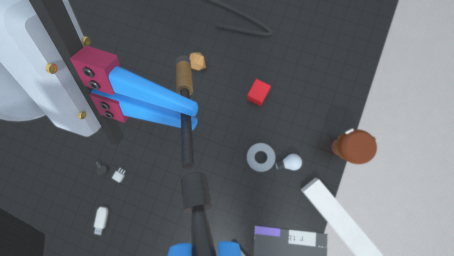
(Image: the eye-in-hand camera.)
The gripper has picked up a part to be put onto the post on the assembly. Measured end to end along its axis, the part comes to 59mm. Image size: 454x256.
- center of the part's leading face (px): [193, 177]
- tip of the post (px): [188, 166]
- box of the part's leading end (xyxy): [180, 172, 206, 182]
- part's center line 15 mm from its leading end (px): [198, 216]
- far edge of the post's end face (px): [188, 169]
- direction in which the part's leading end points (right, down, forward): [-0.21, -0.81, 0.55]
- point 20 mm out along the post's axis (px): [190, 212]
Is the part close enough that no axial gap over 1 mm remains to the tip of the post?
no
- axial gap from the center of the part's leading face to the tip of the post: 8 mm
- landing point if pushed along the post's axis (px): [192, 161]
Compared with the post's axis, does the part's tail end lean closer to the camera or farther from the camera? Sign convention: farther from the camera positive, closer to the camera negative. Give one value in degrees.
7
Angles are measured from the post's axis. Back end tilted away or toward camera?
away
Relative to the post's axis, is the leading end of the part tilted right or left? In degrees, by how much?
4° left
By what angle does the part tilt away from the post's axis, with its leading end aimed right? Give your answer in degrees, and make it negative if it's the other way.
-4
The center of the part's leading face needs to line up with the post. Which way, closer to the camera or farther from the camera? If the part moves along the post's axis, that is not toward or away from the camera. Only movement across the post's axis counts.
farther
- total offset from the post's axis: 4 mm
